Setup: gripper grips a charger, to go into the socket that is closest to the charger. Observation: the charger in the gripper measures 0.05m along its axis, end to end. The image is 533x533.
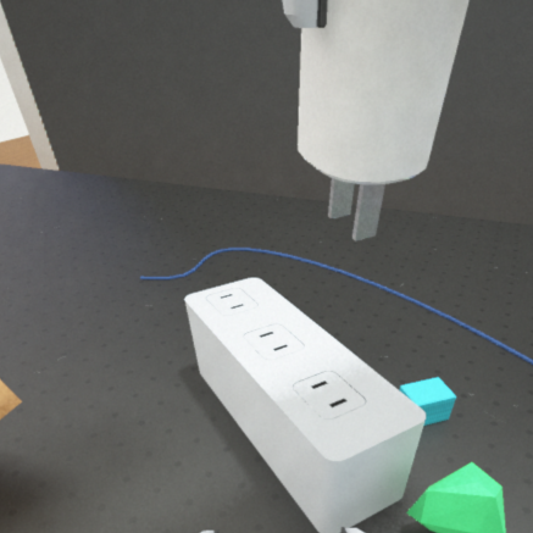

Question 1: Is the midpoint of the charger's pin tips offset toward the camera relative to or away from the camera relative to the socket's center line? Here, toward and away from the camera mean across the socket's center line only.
toward
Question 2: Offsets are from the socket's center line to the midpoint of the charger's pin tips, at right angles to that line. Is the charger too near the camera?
Yes
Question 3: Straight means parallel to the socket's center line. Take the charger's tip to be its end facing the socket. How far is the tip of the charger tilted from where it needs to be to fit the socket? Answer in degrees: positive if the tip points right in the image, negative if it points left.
-3°
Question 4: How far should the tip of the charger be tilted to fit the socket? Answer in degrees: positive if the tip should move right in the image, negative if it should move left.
+3°
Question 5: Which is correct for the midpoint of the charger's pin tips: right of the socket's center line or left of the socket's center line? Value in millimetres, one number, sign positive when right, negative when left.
3
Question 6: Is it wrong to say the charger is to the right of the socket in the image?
No
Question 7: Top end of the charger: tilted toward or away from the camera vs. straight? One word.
toward
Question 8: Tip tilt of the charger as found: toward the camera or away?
As found, the tip is tilted 7° away from the camera.
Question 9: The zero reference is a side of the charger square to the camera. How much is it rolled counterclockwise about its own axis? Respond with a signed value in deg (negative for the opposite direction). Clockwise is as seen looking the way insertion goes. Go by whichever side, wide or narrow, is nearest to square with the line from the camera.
35
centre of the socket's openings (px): (328, 393)
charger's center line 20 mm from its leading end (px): (363, 140)
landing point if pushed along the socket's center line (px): (336, 401)
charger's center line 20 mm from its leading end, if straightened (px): (358, 137)
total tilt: 8°
